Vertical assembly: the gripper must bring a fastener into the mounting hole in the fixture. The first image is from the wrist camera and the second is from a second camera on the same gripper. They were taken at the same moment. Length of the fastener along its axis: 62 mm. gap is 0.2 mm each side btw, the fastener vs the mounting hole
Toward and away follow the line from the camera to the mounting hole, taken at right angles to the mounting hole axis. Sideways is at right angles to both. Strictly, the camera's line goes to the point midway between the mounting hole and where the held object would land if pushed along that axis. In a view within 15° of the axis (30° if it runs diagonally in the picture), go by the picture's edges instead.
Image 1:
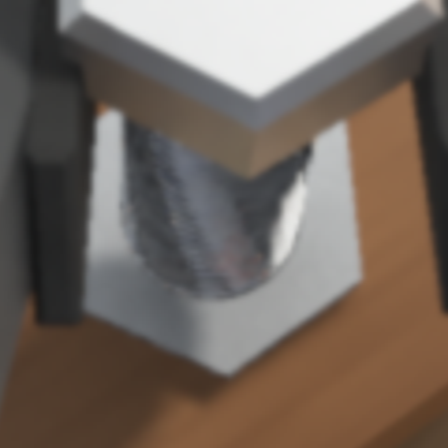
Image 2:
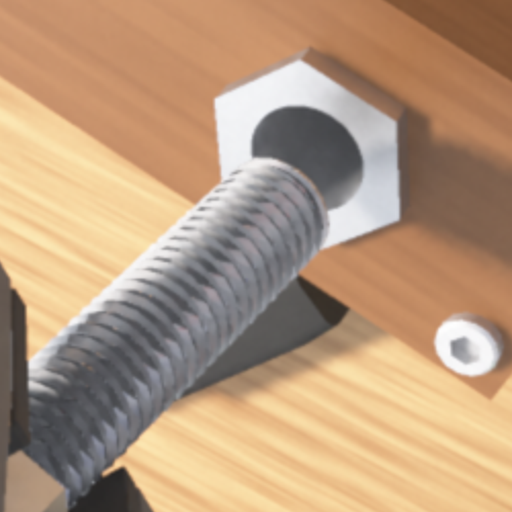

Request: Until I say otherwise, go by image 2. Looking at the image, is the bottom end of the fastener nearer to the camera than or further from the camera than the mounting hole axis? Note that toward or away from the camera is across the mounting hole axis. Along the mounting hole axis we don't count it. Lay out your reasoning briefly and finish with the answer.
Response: Tip at (279, 208), mounting hole at (306, 159)
Gap along the axis ≈ 10.6 mm
Pushed straight in, it lands at (319, 156)
Its miss has a component of 10.1 px nearer to the camera
Scale that way ≈ 7.88 px/mm
Offset = 10.1 / 7.88 = 1.3 mm
Answer: nearer

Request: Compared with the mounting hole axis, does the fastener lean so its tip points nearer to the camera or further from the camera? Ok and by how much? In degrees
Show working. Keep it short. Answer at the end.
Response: Tip at (279, 208)
30 mm back along its center line: (114, 369)
If it were straight, that would be at (148, 376)
The difference has a component of 17.1 px further from the camera
At about 7.91 px/mm, that's 17.1 / 7.91 = 2.2 mm
Its tail end leans asin(2.2 / 30) = 4° that way, so its tip points nearer to the camera
Answer: 4° nearer

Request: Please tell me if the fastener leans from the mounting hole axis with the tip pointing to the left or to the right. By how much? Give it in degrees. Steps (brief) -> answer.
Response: Tip at (279, 208)
30 mm back along its center line: (114, 369)
If it were straight, that would be at (148, 376)
The difference has a component of 30.5 px to the left
At about 11.12 px/mm, that's 30.5 / 11.12 = 2.7 mm
Its tail end leans asin(2.7 / 30) = 5° that way, so its tip points to the right
Answer: 5° right

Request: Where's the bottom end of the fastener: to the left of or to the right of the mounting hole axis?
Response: right
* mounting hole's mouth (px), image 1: (211, 210)
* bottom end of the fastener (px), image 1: (208, 213)
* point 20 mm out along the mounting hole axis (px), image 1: (208, 169)
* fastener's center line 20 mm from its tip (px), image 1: (218, 134)
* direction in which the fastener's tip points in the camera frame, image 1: [-0.02, 0.31, 0.95]
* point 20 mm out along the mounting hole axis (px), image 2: (227, 259)
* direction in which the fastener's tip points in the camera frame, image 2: [0.58, -0.54, 0.61]
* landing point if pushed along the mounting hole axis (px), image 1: (210, 233)

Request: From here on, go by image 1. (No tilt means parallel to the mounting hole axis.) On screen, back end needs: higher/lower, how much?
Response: Lower, 6°
